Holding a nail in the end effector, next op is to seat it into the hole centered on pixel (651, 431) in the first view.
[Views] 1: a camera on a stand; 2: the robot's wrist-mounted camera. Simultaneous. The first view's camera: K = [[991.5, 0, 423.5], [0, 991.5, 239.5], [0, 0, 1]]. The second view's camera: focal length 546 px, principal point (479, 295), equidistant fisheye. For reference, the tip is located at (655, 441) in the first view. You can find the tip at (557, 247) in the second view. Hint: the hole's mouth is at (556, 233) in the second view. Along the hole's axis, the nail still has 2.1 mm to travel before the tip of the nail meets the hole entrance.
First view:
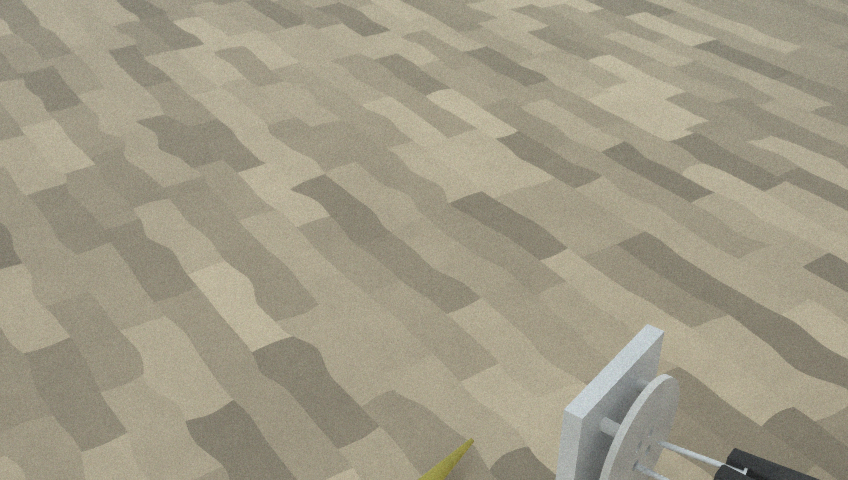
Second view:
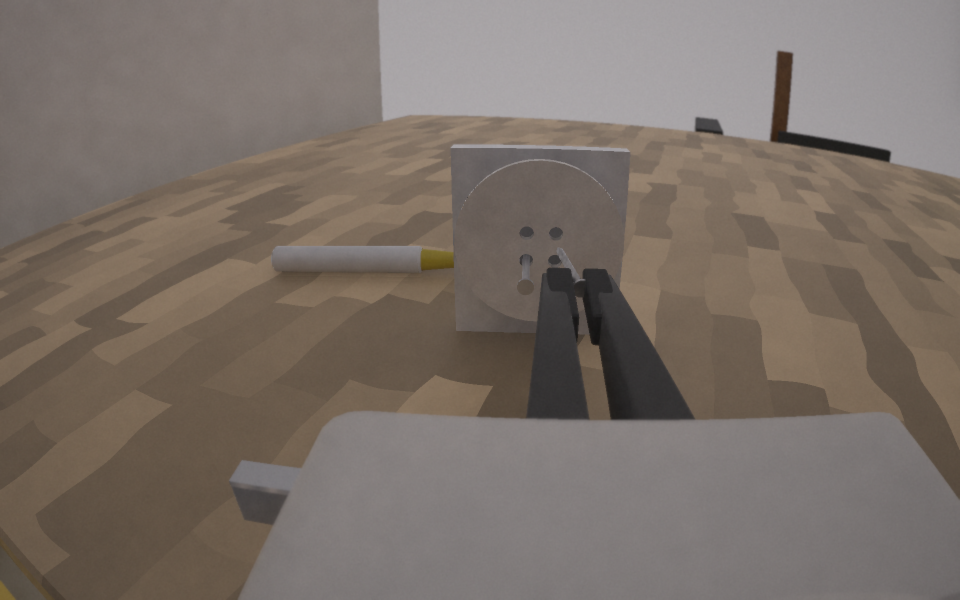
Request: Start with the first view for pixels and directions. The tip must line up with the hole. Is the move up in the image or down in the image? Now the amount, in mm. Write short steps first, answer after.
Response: Tip at (655, 441), hole at (651, 431)
Gap along the axis ≈ 2.1 mm
Pushed straight in, it lands at (650, 438)
Its miss has a component of 6.5 px down in the image
Scale that way ≈ 2.76 px/mm
Offset = 6.5 / 2.76 = 2.4 mm
So: 2.4 mm up
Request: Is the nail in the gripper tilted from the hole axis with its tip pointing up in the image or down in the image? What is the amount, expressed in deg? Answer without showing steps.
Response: 6° down
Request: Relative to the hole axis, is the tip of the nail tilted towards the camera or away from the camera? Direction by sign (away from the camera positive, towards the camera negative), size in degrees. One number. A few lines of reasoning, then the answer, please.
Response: If it were straight, the nail would be seen about 76° from end-on
It's seen about 82° from end-on
Its rear end leans 82 - 76 = 6° away from the camera, so its tip points towards the camera
So: -6
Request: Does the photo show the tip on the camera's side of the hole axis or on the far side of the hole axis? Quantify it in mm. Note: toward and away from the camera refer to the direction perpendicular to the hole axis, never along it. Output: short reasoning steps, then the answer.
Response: The first view: tip at (655, 441), hole at (651, 431)
The second view: tip at (557, 247), hole at (556, 233)
Let g be the gap along the axis, d the offset away from the first view's camera, and s the offset downward in the first view
s ≈ 2.4 mm
In the first view it looks 2.9 mm out along the axis: 0.97 g + 0.25 d = 2.9
In the second view it looks 4.5 mm out along the axis: 0.32 g + 0.77 d + 0.55 s = 4.5
Solving: g = 2.2 mm, d = 3.2 mm
So: 3.2 mm to the far side
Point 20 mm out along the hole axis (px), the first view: (702, 457)
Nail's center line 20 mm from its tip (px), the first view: (710, 461)
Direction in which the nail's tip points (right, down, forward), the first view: [-0.87, -0.28, 0.41]
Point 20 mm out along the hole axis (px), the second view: (559, 255)
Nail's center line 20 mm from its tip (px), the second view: (571, 271)
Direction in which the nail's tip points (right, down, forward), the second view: [-0.06, -0.41, 0.91]
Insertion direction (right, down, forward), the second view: [0.09, -0.42, 0.90]
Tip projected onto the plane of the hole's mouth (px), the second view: (557, 245)
